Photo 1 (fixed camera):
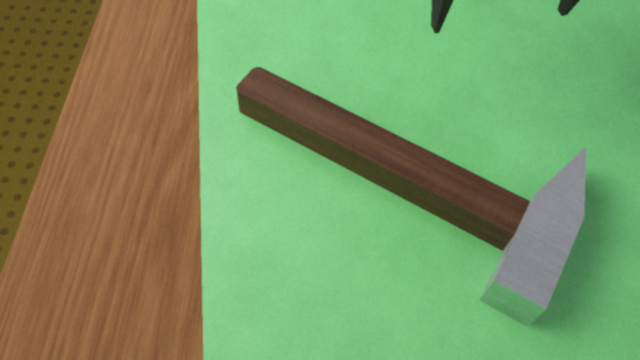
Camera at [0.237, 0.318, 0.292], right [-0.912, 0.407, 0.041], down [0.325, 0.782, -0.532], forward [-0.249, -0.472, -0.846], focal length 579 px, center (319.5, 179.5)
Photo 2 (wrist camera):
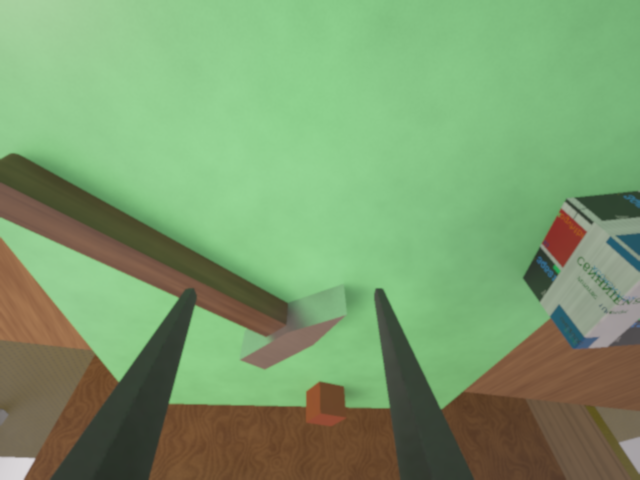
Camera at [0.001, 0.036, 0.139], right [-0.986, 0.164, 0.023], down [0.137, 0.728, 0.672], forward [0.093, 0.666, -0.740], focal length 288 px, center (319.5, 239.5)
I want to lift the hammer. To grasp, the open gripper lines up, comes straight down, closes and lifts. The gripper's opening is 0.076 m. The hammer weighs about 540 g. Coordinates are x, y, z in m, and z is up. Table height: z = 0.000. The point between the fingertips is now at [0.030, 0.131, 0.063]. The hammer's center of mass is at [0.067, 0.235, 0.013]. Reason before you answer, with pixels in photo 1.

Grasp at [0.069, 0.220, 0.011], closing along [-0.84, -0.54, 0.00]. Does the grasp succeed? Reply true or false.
Open fingertips: [472, 264] and [527, 166]
Their height above the table: 0.011 m
Way in: clear.
The fingers overlap it by 0.009 m from their tips.
Width at the pads: 0.024 m
Once gripped, the pads press on it head-on.
Weight: about 540 g
Center of mass: [521, 230], 0.014 m horizontally from the middle of where it's gripped
The pads can hold that.
Answer: true
